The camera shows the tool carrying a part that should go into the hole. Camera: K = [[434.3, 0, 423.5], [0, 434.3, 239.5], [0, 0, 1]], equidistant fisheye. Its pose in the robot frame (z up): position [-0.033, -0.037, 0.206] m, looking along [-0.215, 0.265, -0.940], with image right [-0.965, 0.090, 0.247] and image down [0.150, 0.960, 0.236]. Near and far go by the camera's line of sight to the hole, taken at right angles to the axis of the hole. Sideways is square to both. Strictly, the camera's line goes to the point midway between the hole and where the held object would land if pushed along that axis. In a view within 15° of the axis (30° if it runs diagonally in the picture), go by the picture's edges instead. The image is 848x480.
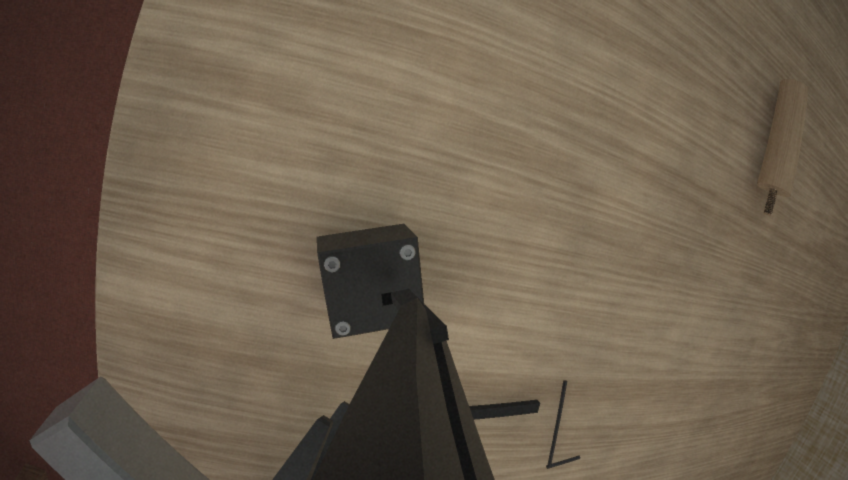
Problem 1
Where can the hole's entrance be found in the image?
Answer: (392, 298)
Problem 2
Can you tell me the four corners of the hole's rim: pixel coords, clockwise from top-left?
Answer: (381, 294), (401, 290), (402, 302), (383, 305)
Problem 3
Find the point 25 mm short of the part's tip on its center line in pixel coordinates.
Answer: (413, 310)
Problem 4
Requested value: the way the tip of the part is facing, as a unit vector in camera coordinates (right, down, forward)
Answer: [-0.23, -0.09, 0.97]
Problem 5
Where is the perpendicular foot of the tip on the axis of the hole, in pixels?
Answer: (397, 308)
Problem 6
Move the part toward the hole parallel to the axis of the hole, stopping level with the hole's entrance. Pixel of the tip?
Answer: (395, 286)
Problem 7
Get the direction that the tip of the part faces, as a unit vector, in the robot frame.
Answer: [0.00, 0.15, -0.99]
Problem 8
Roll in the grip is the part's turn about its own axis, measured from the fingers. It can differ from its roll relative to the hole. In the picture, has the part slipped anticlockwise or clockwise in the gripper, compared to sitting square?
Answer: clockwise
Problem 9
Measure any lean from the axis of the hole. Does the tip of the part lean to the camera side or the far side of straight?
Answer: It leans to the far side, by 8°.
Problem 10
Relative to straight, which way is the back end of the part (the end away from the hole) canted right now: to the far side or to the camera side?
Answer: Camera side
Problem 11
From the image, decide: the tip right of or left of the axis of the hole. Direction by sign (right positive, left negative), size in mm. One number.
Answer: 3.8
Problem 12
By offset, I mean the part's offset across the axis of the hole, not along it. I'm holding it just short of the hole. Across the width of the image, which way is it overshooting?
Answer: To the right.
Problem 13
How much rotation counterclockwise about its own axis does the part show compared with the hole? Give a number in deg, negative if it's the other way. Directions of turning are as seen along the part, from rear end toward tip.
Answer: 2
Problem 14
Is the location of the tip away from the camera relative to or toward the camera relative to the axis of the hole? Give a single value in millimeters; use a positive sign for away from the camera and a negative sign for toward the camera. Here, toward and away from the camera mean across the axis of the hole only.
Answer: -4.5
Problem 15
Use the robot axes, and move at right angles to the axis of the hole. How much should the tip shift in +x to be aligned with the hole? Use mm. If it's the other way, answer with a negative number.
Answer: 2.1
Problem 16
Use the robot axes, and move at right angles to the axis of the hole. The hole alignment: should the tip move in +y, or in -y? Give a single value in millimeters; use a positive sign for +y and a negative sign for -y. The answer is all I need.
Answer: 5.4
